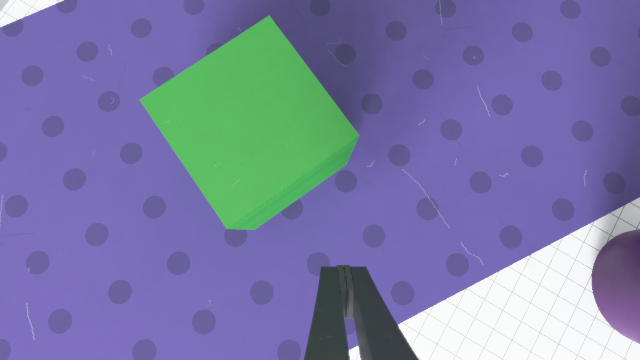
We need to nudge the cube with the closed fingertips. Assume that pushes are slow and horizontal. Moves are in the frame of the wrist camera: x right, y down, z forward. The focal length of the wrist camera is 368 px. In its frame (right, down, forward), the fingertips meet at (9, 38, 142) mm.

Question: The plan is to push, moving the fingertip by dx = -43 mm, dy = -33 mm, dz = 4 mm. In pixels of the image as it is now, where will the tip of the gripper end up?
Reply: (233, 191)

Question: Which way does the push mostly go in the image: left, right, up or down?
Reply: left

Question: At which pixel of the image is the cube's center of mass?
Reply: (260, 137)

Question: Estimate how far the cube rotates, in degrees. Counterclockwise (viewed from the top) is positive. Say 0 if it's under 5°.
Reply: -23
